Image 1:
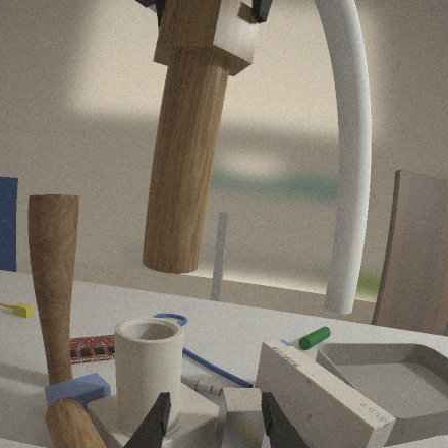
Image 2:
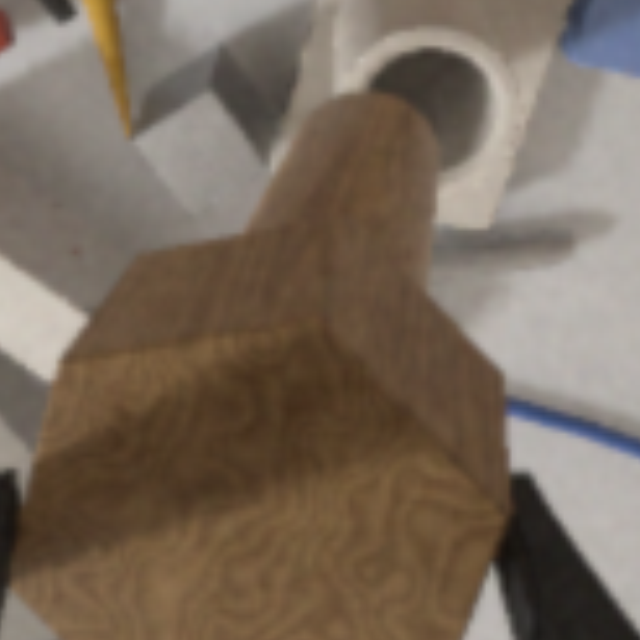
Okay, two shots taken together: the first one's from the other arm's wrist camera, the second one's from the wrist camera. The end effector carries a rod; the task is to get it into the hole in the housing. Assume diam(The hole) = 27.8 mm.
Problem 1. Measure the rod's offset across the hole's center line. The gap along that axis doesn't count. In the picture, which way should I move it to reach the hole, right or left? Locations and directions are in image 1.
left
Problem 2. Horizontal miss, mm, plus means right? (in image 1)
9 mm
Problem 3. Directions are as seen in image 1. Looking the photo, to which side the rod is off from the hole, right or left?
Right
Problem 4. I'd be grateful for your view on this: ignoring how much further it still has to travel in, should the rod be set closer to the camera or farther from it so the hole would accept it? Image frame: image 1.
farther
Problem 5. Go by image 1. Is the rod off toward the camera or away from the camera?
toward the camera
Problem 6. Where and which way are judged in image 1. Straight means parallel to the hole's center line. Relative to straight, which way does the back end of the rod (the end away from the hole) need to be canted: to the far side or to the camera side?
Far side
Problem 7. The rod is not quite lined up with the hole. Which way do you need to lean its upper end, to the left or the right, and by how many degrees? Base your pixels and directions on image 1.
To the left, 2°
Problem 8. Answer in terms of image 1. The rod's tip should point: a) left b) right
b
